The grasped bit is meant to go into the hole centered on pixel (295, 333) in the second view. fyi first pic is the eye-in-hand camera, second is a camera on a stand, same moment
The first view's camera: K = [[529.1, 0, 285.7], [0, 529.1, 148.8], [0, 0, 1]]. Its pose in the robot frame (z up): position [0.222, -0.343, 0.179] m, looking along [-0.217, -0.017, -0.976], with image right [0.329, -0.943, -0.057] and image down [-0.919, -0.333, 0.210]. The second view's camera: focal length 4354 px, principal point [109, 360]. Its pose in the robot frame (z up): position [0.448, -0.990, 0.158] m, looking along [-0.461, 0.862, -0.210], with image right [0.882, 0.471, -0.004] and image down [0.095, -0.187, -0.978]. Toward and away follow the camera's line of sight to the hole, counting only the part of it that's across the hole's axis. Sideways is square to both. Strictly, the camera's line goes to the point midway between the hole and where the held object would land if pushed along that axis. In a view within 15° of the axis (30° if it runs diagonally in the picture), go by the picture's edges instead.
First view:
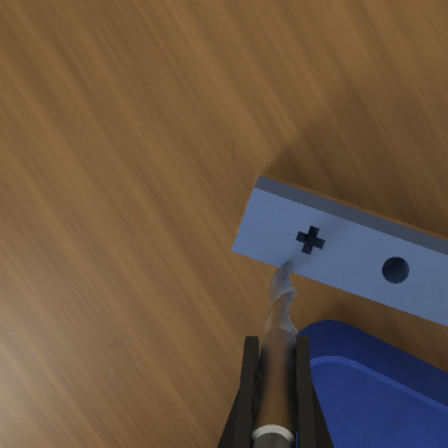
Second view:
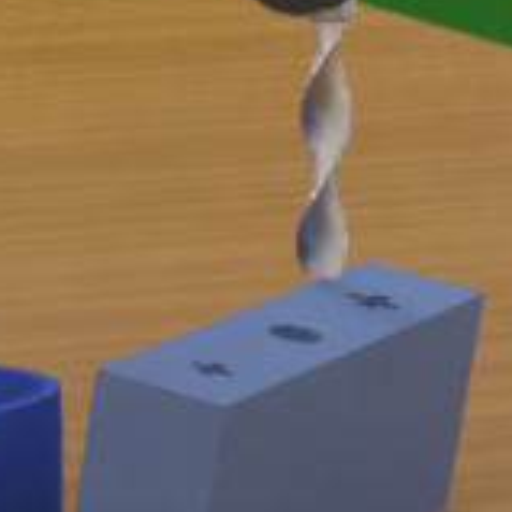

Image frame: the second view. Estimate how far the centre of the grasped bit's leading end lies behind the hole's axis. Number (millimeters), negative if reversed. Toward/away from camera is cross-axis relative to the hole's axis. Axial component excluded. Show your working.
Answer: The second view: leading end at [320, 273], hole at [295, 333]
The first view: leading end at [284, 271], hole at [395, 270]
Let g be the gap along the axis, d the offset away from the second view's camera, and s the offset to the right in the second view
s ≈ 2.3 mm
In the second view it looks 10.3 mm out along the axis: 0.96 g + 0.27 d = 10.3
In the first view it looks -28.5 mm across the axis (right is positive): -0.84 d + 0.54 s = -28.5
Solving: g = 0.8 mm, d = 35.4 mm
=> +35.4
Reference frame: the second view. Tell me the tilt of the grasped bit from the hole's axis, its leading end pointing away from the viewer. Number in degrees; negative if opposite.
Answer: -2
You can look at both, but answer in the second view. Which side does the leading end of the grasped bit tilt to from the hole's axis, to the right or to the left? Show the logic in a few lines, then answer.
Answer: Leading end at [320, 273]
30 mm back along its center line: [326, 93]
If it were straight, that would be at [350, 96]
The difference has a component of 24.4 px to the left
At about 6.2 px/mm, that's 24.4 / 6.2 = 3.9 mm
Its back end leans asin(3.9 / 30) = 7° that way, so its leading end points to the right
=> right
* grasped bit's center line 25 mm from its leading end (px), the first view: [281, 308]
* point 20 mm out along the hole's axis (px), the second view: [316, 210]
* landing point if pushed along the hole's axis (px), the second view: [319, 277]
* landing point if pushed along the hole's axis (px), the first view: [284, 270]
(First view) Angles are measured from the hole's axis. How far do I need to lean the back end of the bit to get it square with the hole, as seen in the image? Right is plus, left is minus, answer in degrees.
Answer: 4°
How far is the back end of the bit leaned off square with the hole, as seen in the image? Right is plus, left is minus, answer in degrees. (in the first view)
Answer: -4°
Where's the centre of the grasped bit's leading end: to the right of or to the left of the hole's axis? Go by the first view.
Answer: left
